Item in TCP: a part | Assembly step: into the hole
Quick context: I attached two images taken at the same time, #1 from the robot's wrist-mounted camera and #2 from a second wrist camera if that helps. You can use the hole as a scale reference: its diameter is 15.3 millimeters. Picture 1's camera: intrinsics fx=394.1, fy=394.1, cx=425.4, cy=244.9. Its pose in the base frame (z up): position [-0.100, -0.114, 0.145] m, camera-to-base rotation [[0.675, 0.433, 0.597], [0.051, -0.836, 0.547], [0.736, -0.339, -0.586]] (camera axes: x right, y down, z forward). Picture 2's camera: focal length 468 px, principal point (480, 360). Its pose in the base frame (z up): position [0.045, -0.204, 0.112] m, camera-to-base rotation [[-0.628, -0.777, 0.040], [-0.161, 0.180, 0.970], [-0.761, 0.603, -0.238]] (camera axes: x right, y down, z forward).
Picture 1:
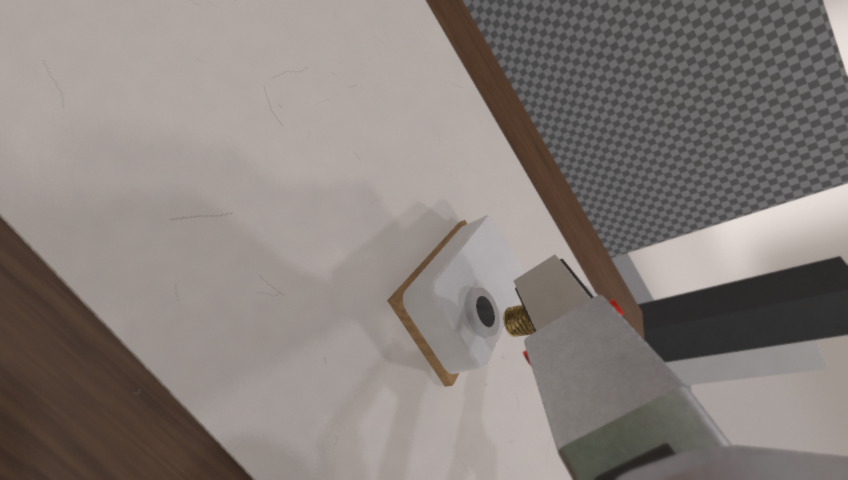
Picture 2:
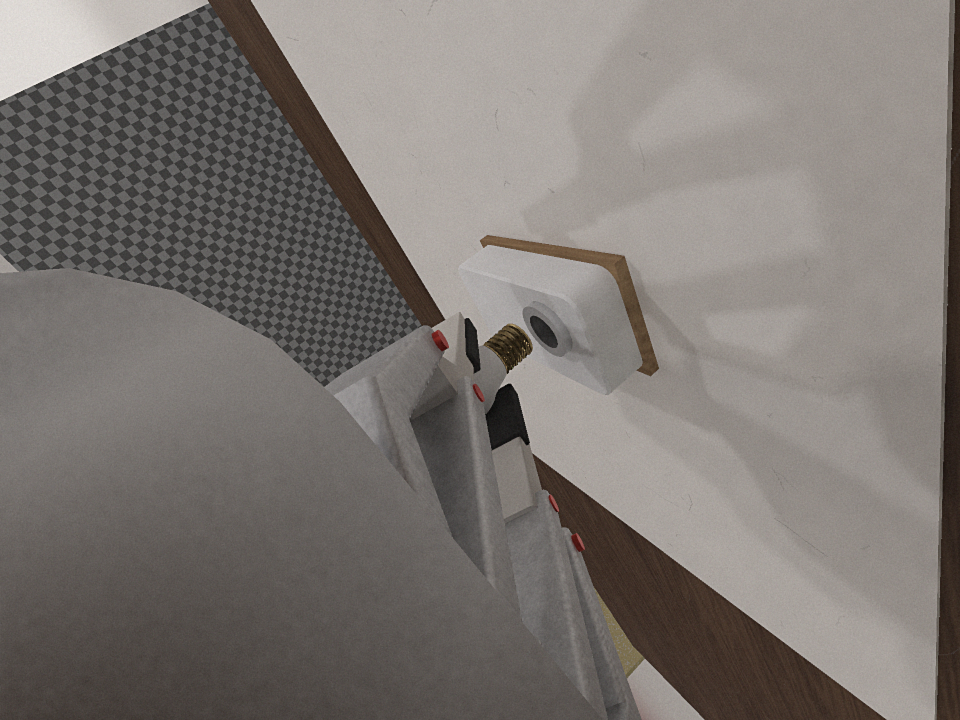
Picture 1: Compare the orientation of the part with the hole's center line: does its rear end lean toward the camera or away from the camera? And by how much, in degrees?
Toward, 5°
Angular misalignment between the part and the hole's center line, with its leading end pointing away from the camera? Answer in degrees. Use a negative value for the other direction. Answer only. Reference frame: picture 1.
5
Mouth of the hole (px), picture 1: (485, 311)
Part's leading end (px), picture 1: (511, 322)
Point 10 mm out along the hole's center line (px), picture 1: (503, 306)
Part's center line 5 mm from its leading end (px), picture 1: (520, 320)
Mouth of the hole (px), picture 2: (543, 332)
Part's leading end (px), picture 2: (519, 337)
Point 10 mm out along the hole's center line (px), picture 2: (524, 347)
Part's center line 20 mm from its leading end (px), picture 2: (480, 371)
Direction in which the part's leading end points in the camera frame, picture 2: [0.72, -0.61, 0.34]
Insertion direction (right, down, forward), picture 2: [0.76, -0.60, 0.24]
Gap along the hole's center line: 11.2 mm
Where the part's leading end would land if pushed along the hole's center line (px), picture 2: (542, 319)
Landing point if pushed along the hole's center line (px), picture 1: (490, 327)
